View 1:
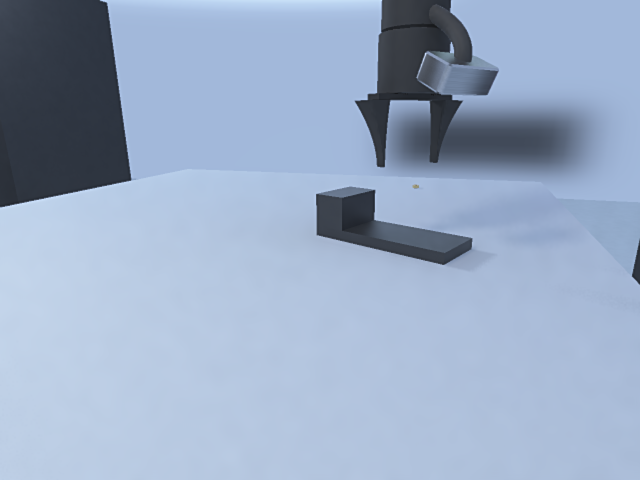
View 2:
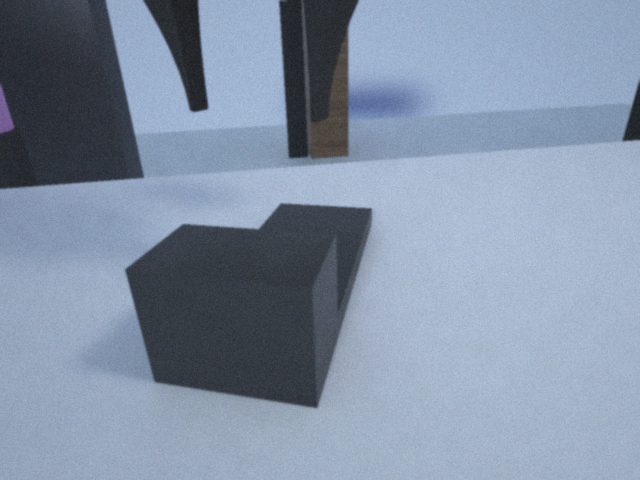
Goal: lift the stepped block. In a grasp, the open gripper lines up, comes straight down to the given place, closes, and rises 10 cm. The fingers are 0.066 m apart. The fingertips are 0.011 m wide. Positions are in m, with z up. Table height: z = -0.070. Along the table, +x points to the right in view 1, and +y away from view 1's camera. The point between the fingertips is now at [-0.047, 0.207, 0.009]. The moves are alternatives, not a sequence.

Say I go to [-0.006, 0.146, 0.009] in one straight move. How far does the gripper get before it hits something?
All the way

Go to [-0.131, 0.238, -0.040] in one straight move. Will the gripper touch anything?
Yes
